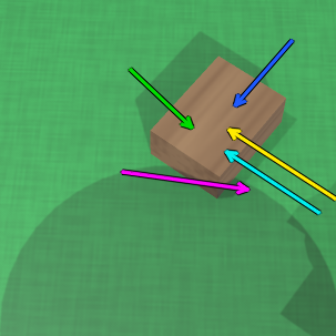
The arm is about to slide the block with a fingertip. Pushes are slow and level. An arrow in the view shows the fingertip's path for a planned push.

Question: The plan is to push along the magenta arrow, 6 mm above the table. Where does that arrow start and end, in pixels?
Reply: From (122, 171) to (247, 189)

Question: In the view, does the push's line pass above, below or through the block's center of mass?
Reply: Below it

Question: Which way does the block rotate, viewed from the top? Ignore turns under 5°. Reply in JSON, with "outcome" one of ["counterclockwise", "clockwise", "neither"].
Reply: {"outcome": "counterclockwise"}
